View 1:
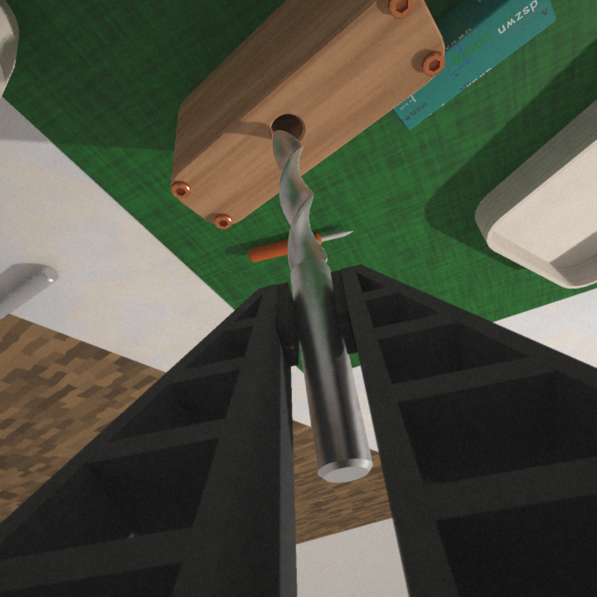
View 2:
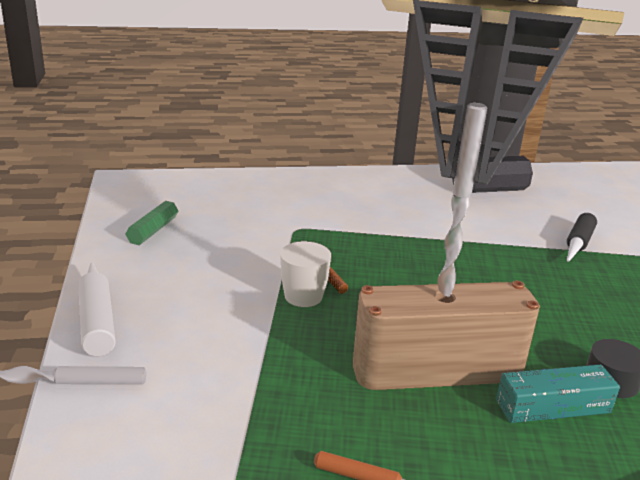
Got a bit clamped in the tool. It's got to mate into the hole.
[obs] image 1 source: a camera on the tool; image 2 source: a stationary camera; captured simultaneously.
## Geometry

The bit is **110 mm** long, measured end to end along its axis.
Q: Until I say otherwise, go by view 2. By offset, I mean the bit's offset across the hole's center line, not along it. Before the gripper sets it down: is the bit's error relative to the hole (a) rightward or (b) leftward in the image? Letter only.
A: b
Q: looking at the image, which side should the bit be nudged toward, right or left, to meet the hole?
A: right
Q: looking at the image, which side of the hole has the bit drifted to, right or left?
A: left
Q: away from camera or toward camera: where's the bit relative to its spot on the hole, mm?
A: toward camera, 0.7 mm
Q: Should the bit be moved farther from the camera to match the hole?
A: Yes
